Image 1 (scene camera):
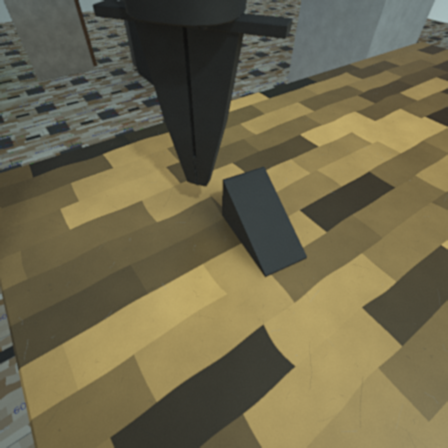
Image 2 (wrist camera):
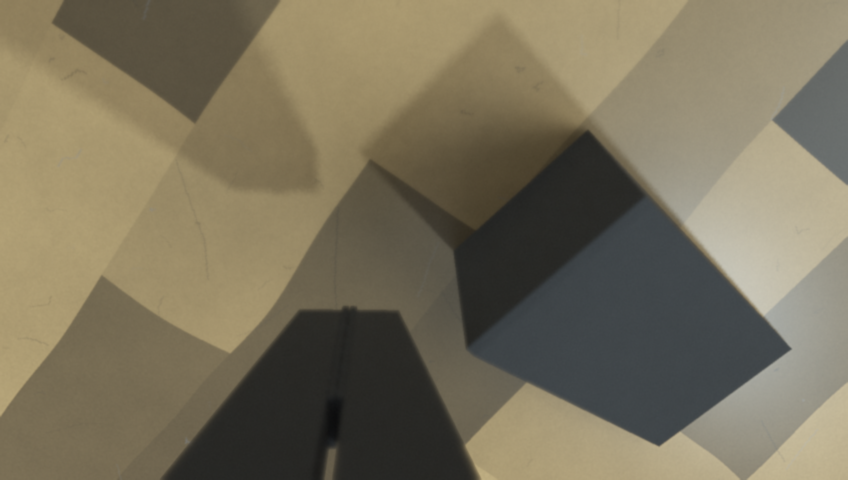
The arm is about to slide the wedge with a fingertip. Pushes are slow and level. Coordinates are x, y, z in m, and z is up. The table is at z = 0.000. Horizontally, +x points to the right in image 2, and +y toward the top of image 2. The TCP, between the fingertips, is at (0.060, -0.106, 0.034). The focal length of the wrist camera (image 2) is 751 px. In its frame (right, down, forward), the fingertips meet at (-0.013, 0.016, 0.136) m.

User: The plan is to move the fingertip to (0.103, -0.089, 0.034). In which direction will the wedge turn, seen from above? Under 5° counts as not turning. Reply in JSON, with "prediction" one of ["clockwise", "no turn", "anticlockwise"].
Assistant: {"prediction": "clockwise"}
